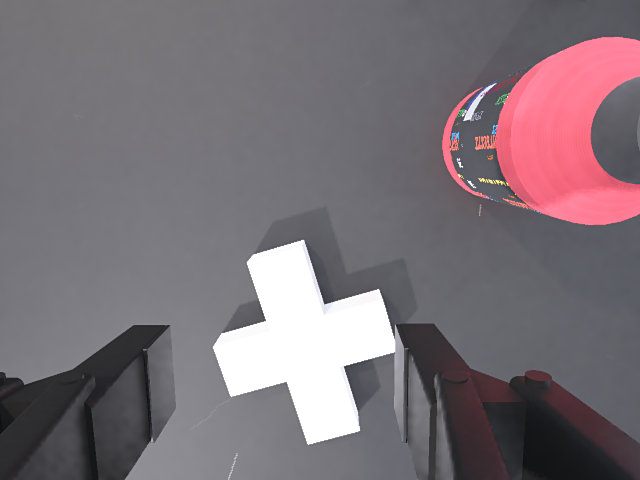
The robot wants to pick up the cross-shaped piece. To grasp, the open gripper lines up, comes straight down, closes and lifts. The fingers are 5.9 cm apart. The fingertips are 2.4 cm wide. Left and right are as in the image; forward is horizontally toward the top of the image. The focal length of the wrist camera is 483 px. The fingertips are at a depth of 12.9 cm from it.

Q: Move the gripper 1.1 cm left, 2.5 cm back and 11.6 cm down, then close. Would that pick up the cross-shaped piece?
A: No.

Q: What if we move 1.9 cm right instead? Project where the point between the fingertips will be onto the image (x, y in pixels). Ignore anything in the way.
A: [353, 367]

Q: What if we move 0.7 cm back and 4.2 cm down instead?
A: [295, 333]
